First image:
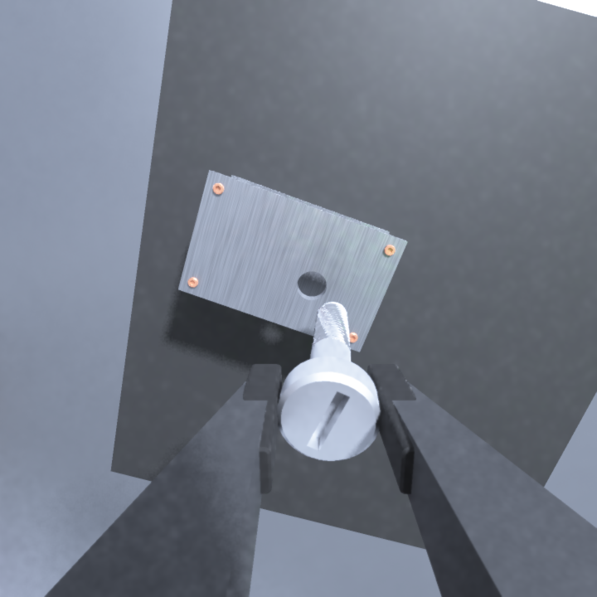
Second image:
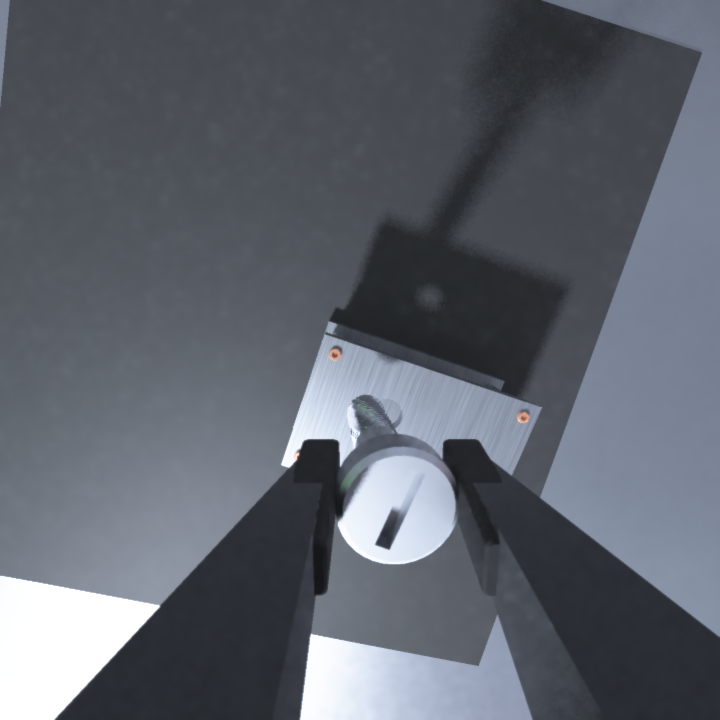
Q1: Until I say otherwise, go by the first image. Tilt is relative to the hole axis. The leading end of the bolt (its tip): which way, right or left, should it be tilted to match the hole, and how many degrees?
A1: Left, 3°
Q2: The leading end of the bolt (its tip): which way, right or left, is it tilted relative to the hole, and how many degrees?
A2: Right, 3°
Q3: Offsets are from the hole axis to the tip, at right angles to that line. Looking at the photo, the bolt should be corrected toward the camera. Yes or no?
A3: Yes
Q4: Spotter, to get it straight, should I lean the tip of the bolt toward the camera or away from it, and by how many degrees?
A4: Away from the camera, 2°
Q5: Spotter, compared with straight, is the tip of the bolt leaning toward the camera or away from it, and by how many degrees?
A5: Toward the camera, 2°
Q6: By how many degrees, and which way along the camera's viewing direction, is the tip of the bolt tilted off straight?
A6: 2° toward the camera
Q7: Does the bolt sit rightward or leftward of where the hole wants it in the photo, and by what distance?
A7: Rightward, 8 mm
